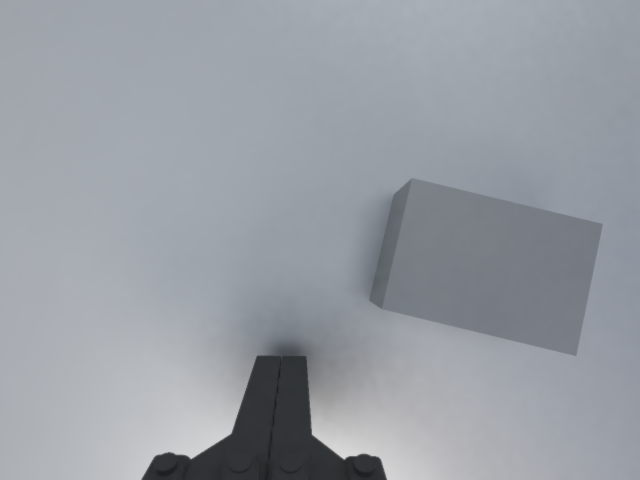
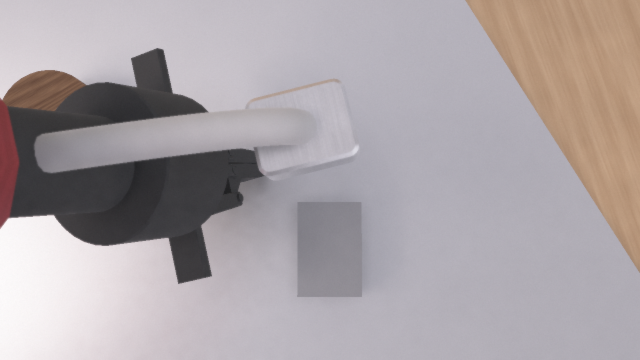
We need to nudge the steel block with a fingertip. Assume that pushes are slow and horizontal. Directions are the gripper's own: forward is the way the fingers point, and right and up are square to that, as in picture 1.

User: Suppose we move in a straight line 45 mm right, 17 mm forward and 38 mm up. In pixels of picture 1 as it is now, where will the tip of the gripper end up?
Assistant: (431, 240)

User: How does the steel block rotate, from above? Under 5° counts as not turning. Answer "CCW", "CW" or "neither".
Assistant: CW

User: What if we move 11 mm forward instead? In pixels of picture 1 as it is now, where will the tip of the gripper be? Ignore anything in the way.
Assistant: (284, 355)

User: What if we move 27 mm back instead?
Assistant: (273, 453)
